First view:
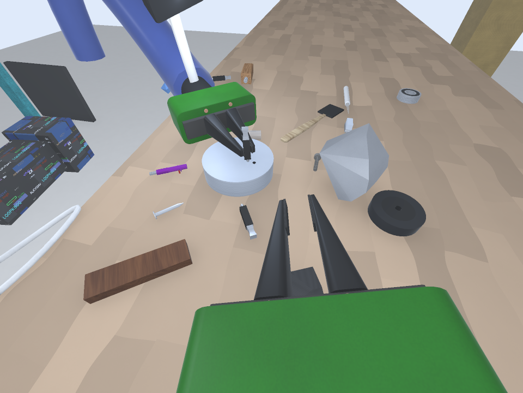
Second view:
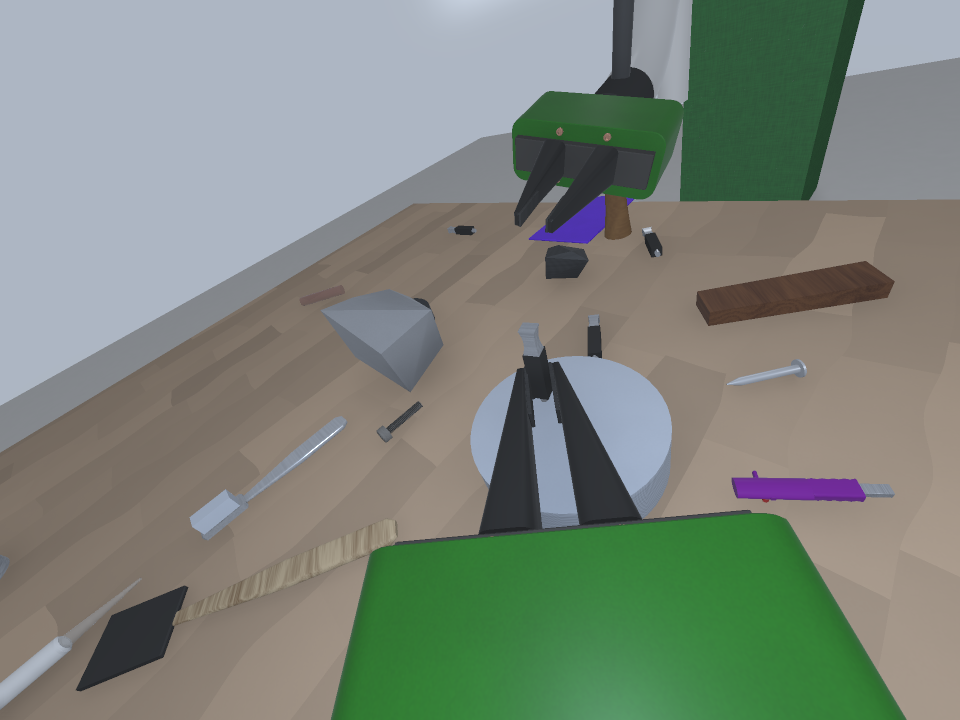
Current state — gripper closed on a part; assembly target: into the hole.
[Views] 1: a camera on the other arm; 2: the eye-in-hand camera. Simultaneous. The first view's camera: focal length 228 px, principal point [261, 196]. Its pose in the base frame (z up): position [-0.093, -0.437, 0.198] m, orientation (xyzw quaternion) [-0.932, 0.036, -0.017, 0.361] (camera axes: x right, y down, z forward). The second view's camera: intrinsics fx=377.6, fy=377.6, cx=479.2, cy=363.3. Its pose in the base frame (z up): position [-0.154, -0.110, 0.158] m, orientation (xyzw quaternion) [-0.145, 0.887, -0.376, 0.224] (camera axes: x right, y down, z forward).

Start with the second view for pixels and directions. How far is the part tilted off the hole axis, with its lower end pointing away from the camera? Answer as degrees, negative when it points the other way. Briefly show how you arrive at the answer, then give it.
If it were straight, the part would be seen about 44° from end-on
It's seen about 43° from end-on
Its top leans 44 - 43 = 1° toward the camera, so its lower end points away from the camera
Answer: 1
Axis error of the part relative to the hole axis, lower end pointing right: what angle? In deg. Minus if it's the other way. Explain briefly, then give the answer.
Lower end at [544, 399]
30 mm back along its center line: [533, 352]
If it were straight, that would be at [531, 352]
The difference has a component of 2.0 px right
At about 2.35 px/mm, that's 2.0 / 2.35 = 0.9 mm
Its top leans asin(0.9 / 30) = 2° that way, so its lower end points left
Answer: -2
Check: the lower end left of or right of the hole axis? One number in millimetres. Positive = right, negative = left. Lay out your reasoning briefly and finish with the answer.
Lower end at [544, 399], hole at [532, 396]
Gap along the axis ≈ 1.6 mm
Pushed straight in, it lands at [545, 401]
Its miss has a component of 11.0 px right
Scale that way ≈ 2.06 px/mm
Offset = 11.0 / 2.06 = 5.3 mm
Answer: 5.3
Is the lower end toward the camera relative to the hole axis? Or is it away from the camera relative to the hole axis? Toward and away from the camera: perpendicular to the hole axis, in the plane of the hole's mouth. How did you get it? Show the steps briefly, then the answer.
The second view: lower end at [544, 399], hole at [532, 396]
The first view: lower end at [247, 160], hole at [254, 162]
Let g be the gap along the axis, d the offset away from the second view's camera, and s the offset to the right in the second view
s ≈ 5.3 mm
In the second view it looks -2.9 mm out along the axis: 0.7 g + 0.71 d - 0.01 s = -2.9
In the first view it looks 2.3 mm out along the axis: 0.78 g - 0.53 d - 0.35 s = 2.3
Solving: g = 1.6 mm, d = -5.5 mm
Answer: Toward
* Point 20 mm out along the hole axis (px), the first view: [253, 148]
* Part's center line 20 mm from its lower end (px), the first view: [246, 146]
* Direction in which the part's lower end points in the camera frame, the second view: [0.26, 0.73, 0.64]
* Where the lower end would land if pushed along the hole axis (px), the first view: [247, 161]
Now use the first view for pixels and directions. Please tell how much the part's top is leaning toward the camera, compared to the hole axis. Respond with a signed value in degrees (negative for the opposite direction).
0
